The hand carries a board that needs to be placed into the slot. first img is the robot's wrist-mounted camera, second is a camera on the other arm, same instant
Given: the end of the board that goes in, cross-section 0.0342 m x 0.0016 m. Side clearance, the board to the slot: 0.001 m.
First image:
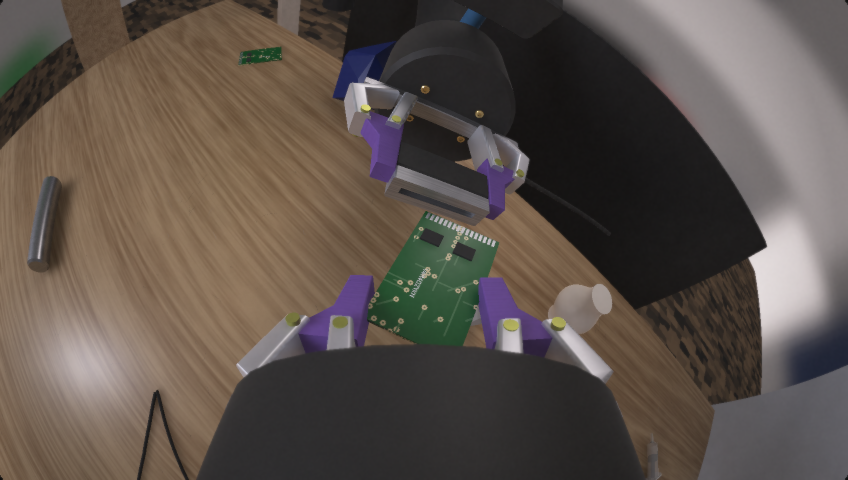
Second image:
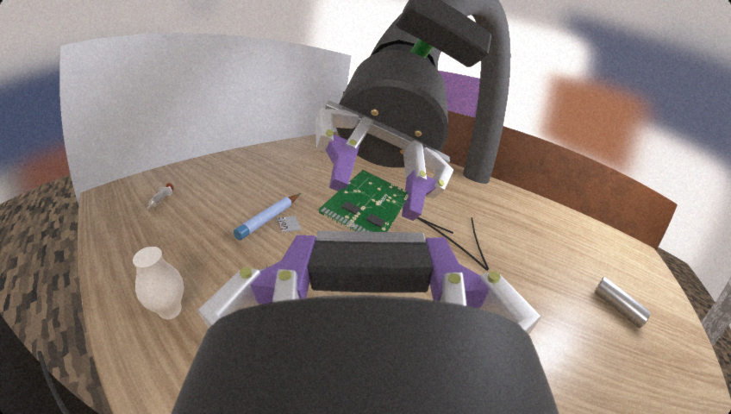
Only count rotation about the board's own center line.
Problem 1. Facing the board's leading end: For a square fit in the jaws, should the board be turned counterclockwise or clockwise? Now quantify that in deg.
9 degrees clockwise

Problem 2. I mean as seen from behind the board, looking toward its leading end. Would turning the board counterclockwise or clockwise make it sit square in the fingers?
Counterclockwise

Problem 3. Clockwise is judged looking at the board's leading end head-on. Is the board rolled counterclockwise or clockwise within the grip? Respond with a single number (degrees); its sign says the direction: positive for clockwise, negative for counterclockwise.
-9

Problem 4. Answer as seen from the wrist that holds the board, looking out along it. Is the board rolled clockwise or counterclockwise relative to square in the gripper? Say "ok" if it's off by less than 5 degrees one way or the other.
Clockwise
